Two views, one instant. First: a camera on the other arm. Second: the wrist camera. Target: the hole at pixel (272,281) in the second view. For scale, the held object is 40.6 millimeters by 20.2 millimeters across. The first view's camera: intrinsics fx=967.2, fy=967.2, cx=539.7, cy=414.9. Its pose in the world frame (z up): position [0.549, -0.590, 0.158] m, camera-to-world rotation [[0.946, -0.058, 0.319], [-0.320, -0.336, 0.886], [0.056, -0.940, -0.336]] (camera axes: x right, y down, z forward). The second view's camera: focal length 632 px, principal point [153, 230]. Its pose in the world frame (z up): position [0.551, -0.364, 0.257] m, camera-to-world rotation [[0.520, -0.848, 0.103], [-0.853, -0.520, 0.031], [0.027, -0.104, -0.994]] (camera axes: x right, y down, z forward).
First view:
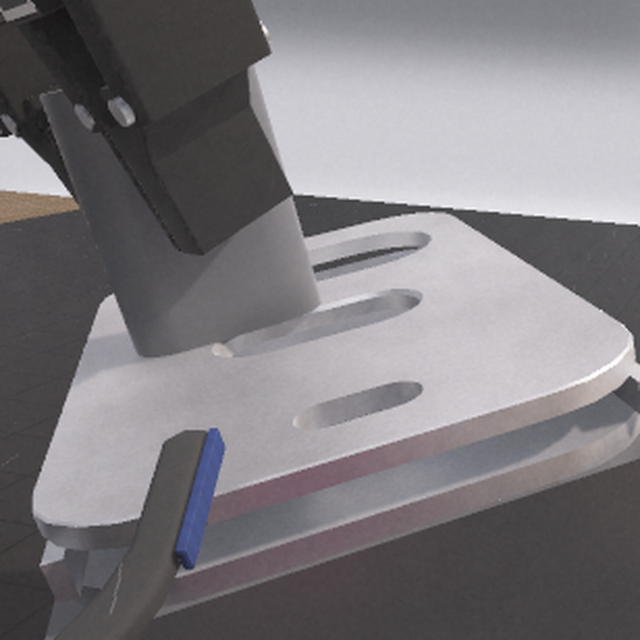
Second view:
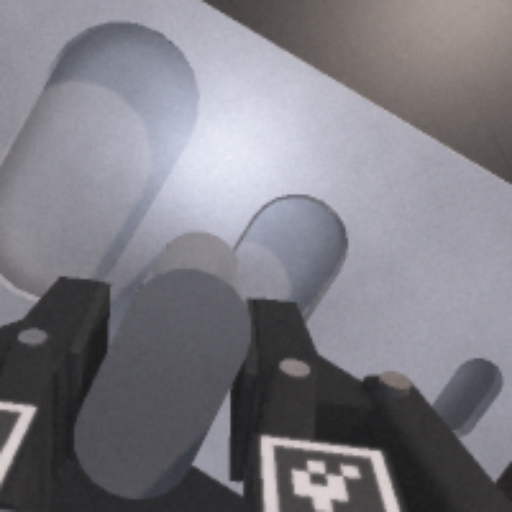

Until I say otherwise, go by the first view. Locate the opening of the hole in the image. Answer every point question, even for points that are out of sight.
[319, 321]

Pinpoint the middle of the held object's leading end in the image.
[231, 325]

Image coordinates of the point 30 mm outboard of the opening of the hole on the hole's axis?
[278, 178]

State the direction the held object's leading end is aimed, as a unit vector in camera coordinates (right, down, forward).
[0.18, 0.90, 0.40]

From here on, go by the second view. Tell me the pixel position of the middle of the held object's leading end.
[180, 310]

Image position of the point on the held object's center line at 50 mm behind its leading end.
[162, 380]

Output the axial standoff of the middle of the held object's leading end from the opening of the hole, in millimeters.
0.2 mm

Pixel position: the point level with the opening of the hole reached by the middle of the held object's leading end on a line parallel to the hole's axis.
[180, 309]

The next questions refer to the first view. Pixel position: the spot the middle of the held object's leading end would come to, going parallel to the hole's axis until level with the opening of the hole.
[231, 325]

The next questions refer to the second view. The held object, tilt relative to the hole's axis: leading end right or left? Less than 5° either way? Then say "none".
none

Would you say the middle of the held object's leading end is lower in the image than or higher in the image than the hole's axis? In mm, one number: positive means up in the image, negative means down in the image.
-7.5

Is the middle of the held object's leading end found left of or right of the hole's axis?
Left

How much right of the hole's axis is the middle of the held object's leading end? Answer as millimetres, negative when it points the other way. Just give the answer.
-22.0

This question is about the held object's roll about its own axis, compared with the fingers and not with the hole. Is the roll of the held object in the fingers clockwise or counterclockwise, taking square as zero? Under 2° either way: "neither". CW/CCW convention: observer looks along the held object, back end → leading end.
Clockwise

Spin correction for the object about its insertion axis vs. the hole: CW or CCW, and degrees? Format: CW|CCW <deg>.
CW 6

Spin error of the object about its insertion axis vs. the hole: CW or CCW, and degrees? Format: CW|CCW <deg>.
CCW 6

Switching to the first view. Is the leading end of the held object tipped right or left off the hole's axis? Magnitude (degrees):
0°
